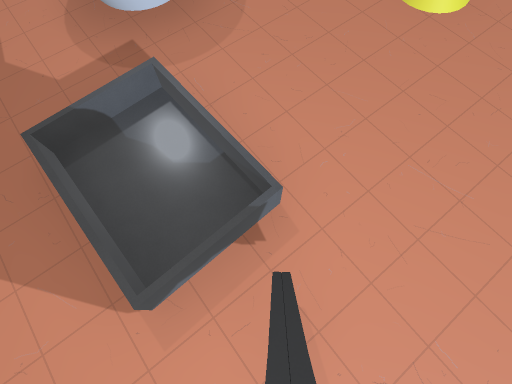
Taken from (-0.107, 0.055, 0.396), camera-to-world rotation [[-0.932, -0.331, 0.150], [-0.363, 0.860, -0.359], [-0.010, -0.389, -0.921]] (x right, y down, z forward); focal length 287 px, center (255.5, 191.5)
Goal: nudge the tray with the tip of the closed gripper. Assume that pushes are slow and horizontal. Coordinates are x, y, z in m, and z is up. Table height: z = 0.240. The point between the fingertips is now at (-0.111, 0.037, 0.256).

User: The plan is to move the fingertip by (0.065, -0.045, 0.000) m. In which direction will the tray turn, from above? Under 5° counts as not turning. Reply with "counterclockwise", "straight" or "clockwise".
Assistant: counterclockwise
